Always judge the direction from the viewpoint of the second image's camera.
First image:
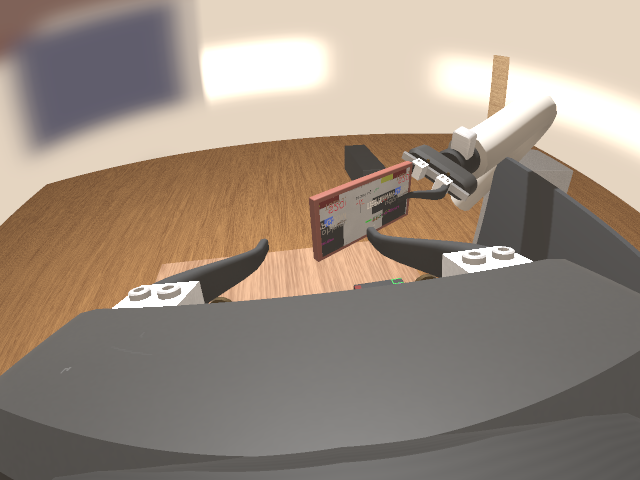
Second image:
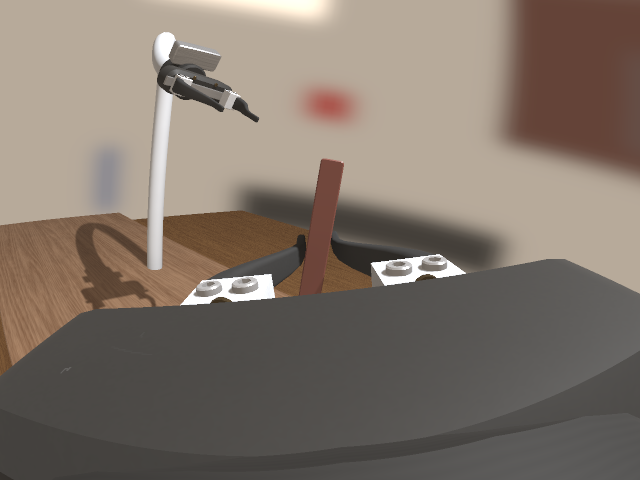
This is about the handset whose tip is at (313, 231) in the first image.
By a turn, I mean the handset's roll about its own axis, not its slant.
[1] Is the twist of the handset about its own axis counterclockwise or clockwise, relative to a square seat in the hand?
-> clockwise
